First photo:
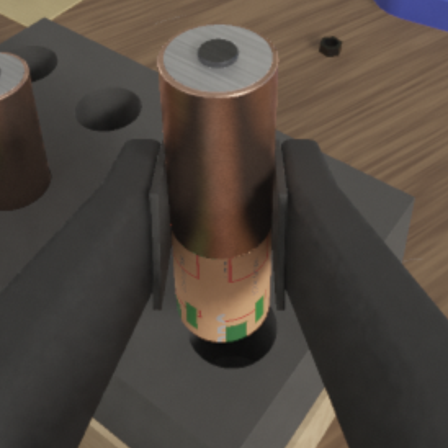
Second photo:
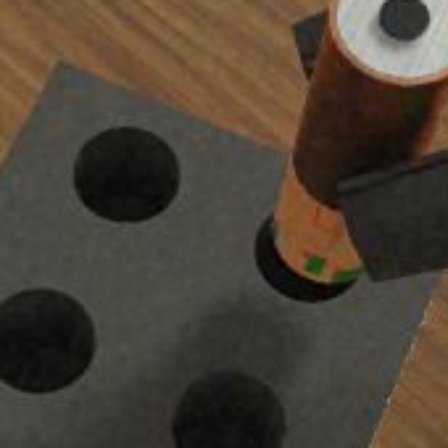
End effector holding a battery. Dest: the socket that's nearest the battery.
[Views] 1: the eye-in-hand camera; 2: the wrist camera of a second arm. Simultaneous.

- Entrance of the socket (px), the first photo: (232, 326)
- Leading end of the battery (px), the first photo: (222, 300)
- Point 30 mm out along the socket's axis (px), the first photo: (231, 244)
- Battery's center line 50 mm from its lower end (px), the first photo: (219, 140)
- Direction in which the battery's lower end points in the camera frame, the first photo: [0.00, 0.81, 0.58]
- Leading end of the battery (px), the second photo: (328, 232)
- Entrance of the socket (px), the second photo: (309, 251)
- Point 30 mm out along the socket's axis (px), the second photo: (332, 179)
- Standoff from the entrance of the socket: 12.5 mm
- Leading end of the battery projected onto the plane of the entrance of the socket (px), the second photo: (319, 260)
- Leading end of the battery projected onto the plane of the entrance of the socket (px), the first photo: (223, 331)
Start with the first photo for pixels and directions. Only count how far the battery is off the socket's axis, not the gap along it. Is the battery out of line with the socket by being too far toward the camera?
Yes
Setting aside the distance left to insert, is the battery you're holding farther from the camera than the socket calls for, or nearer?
Nearer
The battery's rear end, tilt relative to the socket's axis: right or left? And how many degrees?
0°
